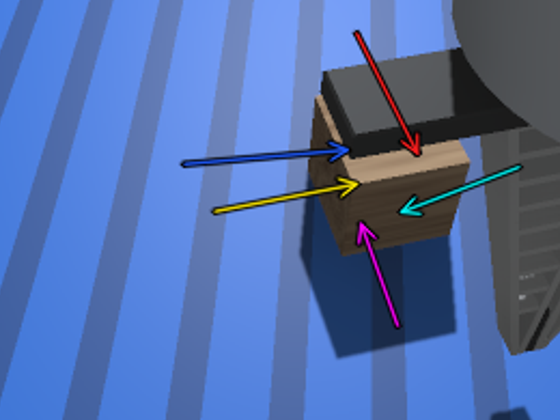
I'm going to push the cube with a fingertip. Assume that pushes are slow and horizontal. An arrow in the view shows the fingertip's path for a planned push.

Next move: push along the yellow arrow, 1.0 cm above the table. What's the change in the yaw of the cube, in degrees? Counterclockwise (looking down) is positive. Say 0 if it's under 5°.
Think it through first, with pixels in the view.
The push goes from [214, 211] to [356, 184].
In the view, it goes mostly right.
The center of mass is at [383, 166]. Projected to the push's height, it's at [380, 179].
The push's line passes through the center of mass.
Pushing right, through the center of mass, slides it with almost no turn.
Answer: 0
